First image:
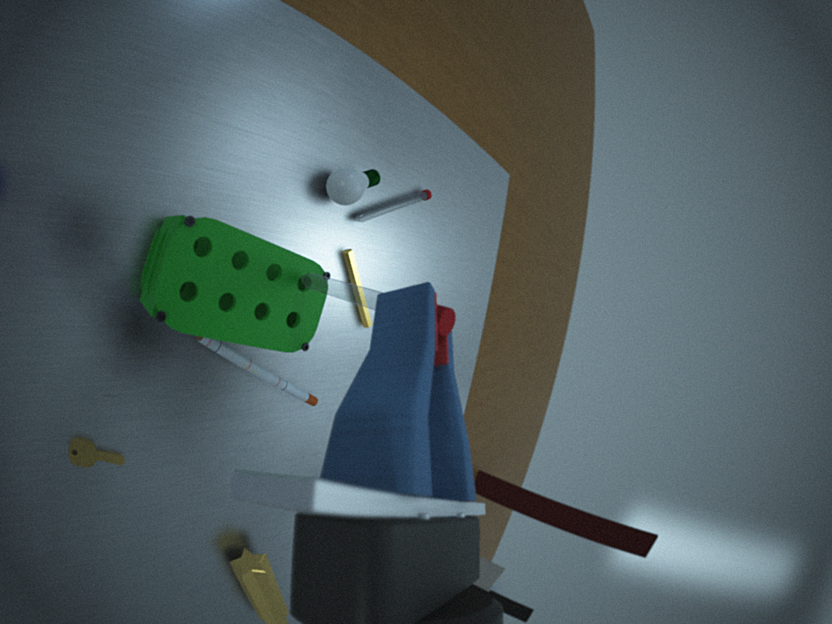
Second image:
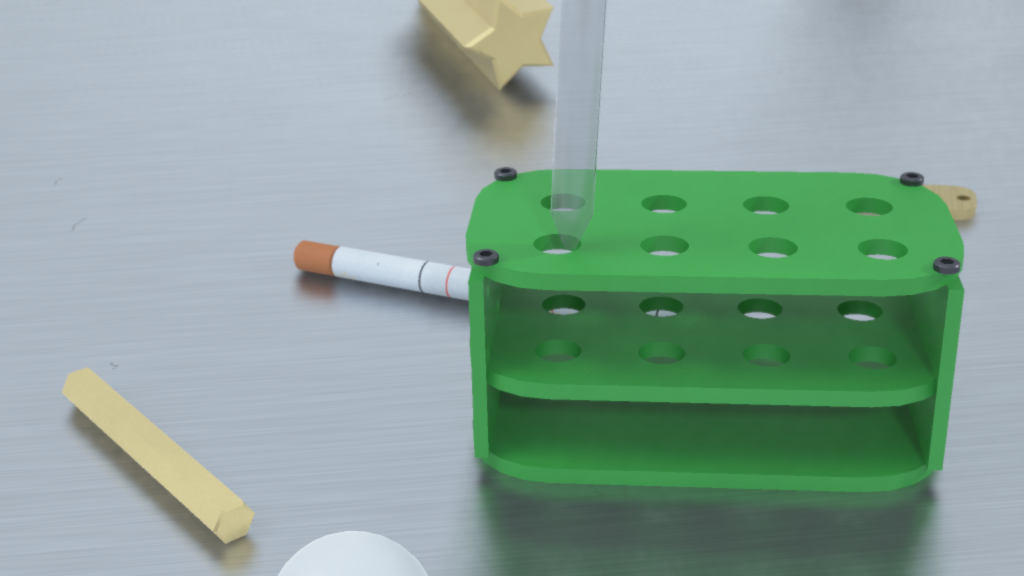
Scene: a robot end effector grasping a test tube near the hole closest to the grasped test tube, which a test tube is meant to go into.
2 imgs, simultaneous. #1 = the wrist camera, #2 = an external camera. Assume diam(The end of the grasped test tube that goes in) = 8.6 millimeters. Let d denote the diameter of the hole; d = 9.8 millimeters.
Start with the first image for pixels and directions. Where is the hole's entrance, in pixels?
x=304, y=283
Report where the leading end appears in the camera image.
x=302, y=278
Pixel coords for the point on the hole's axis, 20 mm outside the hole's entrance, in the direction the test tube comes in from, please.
x=325, y=289
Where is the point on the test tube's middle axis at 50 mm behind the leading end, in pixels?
x=358, y=295
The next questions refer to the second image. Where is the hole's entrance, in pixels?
x=557, y=243
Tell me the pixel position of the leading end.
x=570, y=247
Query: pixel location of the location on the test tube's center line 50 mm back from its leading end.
x=583, y=2
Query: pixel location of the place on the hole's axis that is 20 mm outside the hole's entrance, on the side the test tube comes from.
x=556, y=151
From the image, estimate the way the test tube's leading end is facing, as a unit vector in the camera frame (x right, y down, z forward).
[-0.04, 0.91, 0.41]
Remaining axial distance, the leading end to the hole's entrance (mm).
0.2 mm
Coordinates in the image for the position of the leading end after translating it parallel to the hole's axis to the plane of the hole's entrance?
x=570, y=248
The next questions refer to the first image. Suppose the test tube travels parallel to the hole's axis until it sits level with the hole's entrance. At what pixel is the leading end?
x=302, y=278
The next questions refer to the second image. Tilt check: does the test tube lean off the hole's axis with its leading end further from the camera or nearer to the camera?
nearer
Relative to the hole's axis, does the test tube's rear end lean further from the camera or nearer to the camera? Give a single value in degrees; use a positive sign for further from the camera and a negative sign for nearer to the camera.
2
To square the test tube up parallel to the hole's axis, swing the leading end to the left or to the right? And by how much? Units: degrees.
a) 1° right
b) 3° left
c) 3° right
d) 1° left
c
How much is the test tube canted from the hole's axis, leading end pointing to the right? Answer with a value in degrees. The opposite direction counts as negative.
-3
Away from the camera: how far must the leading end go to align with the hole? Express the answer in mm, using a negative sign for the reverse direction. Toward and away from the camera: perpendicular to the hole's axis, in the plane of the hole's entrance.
2.5
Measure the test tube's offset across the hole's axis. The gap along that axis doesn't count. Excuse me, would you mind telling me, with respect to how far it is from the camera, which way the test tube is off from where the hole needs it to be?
Too near the camera
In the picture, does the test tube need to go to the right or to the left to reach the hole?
It needs to go to the left.
